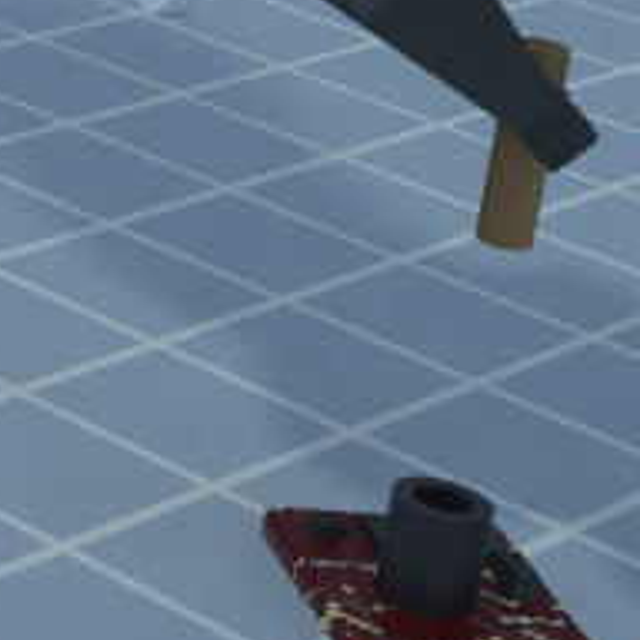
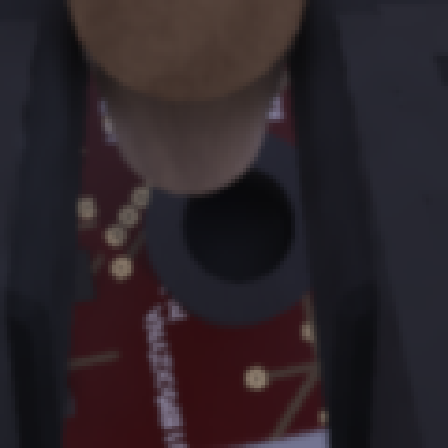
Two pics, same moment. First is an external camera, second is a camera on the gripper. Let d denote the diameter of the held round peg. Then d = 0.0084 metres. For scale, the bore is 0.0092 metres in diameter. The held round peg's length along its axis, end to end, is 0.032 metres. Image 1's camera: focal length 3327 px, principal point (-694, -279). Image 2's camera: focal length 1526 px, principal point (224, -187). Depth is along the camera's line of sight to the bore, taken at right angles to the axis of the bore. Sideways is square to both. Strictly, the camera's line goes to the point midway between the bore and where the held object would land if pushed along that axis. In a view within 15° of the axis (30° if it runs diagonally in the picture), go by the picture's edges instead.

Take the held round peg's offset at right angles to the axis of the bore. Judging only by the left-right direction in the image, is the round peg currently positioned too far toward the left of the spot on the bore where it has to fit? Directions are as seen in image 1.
No
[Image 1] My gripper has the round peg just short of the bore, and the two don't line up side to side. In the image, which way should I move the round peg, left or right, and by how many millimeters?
Left, 1 mm
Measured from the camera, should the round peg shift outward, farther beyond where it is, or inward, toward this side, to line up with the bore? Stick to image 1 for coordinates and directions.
Inward
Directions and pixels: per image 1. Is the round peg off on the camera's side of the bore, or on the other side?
the other side
